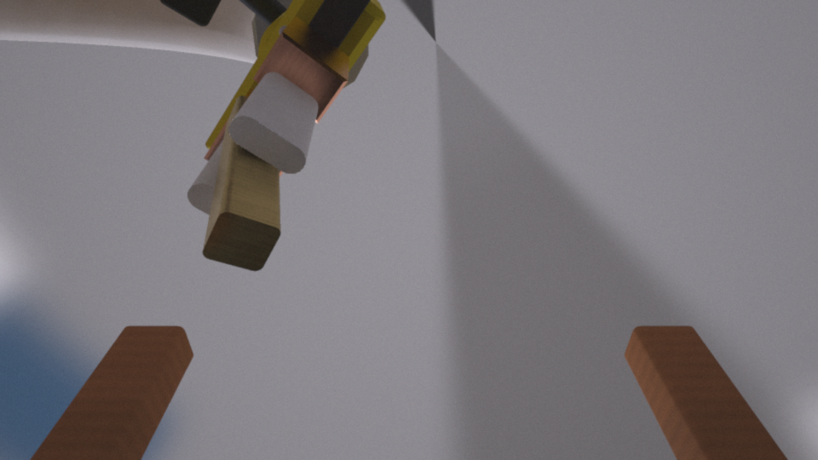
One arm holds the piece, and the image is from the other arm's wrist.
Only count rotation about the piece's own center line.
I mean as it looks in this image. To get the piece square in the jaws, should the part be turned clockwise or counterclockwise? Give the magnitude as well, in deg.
Clockwise, 8°

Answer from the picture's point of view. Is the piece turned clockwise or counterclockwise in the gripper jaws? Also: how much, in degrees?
Counterclockwise, 8°

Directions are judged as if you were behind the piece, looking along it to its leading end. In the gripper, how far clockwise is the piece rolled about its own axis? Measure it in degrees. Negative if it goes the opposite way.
8

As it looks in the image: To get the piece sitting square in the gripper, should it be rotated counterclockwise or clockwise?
Clockwise
